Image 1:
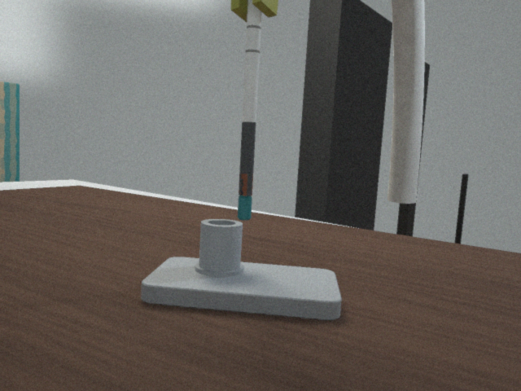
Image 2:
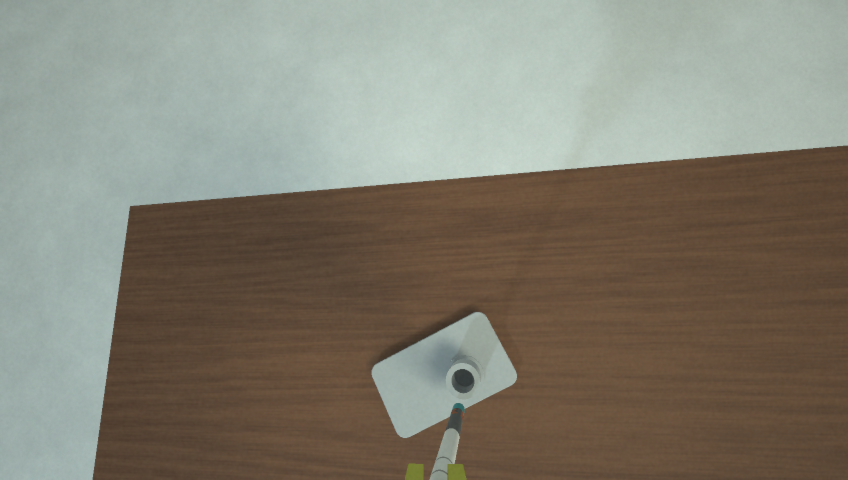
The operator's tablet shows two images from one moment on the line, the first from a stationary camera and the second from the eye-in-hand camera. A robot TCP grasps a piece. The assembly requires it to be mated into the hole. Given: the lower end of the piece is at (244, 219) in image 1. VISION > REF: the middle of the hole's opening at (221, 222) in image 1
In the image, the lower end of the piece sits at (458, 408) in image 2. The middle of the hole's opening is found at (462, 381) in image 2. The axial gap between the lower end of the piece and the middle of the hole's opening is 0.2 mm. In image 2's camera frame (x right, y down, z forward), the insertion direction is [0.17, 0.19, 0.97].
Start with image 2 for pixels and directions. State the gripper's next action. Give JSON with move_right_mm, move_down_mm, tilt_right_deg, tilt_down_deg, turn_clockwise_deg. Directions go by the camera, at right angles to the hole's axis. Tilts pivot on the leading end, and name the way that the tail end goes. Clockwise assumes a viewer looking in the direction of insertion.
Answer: {"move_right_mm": 2.8, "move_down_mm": -16.0, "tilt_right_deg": -1, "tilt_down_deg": 0, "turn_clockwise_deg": 0}
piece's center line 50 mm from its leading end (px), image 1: (248, 125)
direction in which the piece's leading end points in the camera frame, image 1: [-0.05, 0.99, 0.11]
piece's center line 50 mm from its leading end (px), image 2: (451, 435)
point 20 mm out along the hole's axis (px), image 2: (460, 387)
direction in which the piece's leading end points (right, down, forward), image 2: [0.16, 0.19, 0.97]
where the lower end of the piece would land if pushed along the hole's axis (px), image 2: (458, 408)
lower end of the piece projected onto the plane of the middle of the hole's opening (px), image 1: (244, 219)
